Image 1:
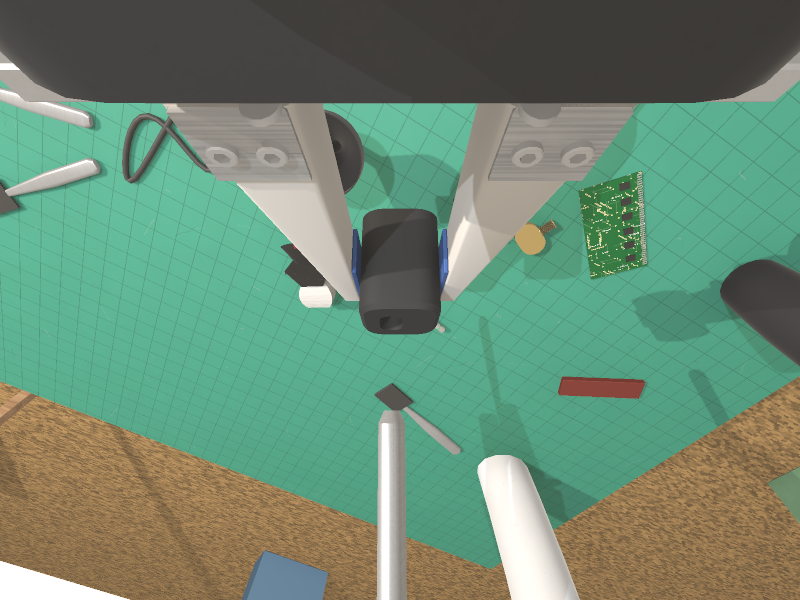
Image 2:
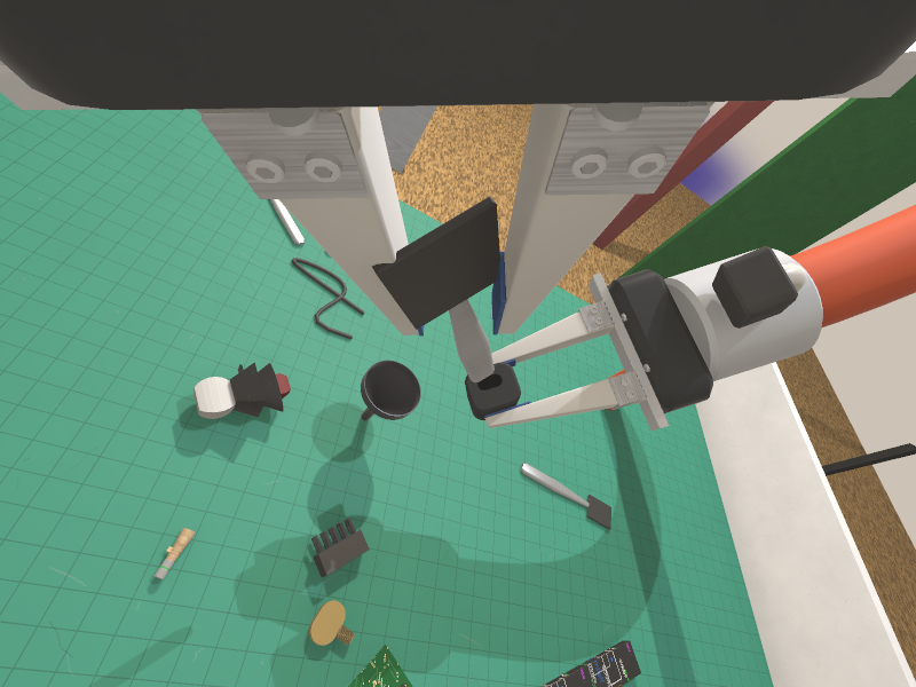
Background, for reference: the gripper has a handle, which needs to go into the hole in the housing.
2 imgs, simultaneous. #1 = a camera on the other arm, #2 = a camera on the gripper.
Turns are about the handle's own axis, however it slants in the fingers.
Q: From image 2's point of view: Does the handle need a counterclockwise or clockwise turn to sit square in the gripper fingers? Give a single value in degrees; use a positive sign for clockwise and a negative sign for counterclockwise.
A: 30

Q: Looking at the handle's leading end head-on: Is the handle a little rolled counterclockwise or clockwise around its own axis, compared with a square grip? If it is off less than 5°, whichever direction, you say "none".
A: clockwise

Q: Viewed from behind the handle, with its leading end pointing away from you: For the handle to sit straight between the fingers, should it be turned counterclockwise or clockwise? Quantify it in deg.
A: 30° clockwise

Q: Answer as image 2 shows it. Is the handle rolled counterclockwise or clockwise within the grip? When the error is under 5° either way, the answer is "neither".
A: counterclockwise
